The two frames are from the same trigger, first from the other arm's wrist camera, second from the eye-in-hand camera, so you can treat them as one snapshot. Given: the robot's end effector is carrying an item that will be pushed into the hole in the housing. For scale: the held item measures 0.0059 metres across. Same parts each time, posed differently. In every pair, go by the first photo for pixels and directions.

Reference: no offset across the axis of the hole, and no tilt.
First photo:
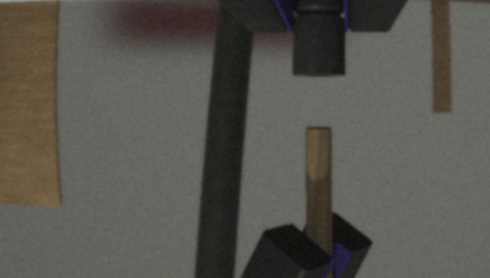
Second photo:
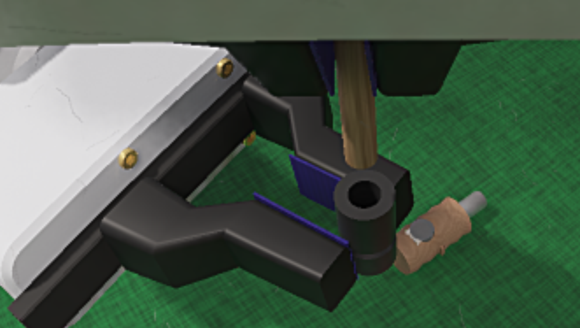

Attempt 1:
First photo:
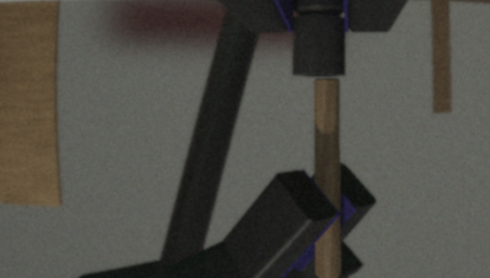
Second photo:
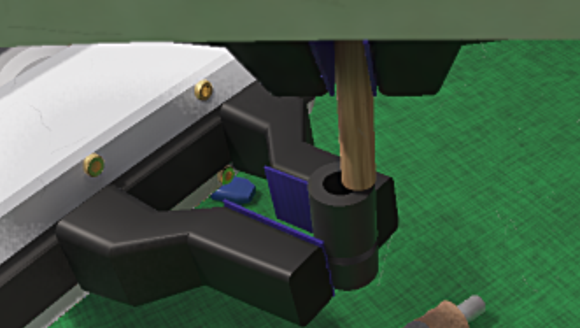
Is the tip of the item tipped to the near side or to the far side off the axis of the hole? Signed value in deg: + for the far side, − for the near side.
-0.4

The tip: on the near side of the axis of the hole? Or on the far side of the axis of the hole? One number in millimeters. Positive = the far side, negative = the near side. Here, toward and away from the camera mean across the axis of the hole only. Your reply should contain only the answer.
2.6

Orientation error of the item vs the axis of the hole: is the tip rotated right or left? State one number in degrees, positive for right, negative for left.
-0.2
